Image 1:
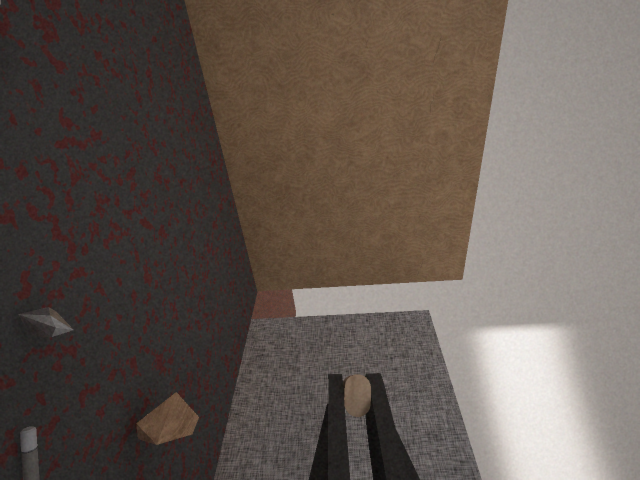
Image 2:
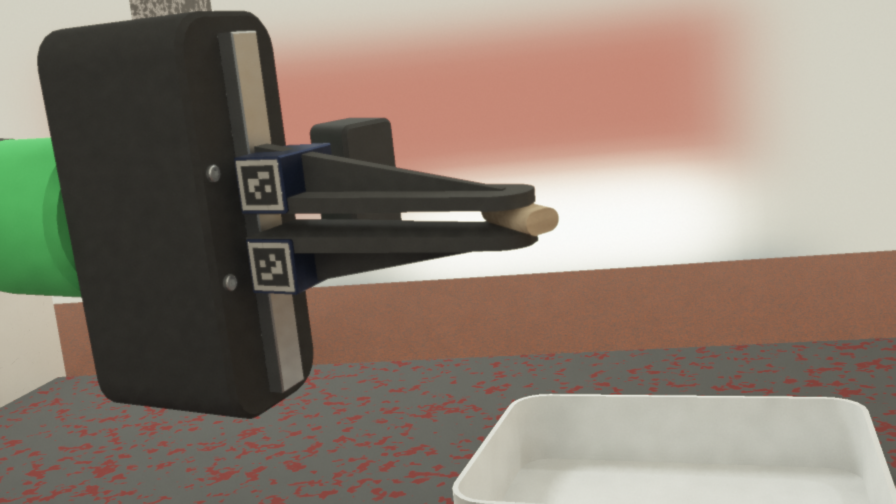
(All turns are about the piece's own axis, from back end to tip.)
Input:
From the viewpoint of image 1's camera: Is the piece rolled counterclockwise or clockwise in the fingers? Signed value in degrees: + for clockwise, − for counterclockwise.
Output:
5.4
